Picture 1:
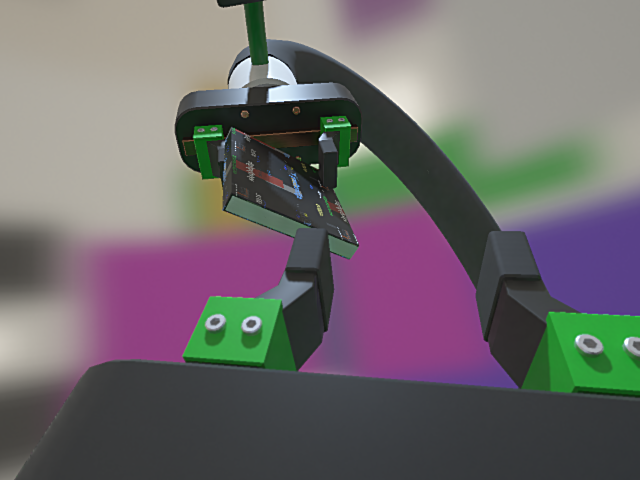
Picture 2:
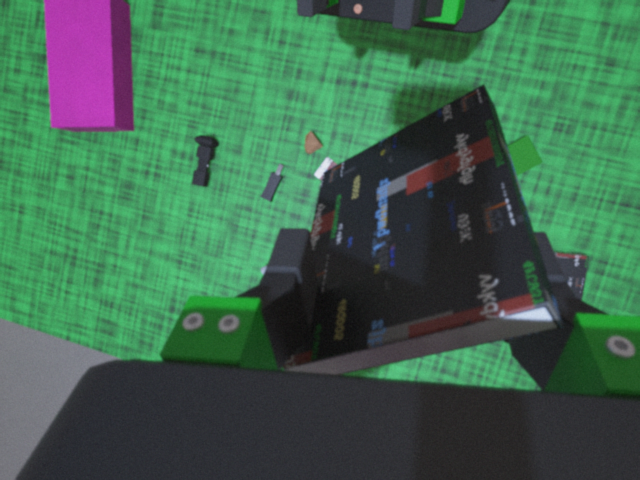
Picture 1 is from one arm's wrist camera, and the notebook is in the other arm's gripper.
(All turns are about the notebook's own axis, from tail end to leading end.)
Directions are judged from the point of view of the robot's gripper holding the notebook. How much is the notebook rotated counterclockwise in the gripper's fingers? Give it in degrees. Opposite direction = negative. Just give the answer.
+31.6

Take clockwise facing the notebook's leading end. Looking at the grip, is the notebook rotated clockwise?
Yes

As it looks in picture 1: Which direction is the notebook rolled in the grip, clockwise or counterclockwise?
Clockwise
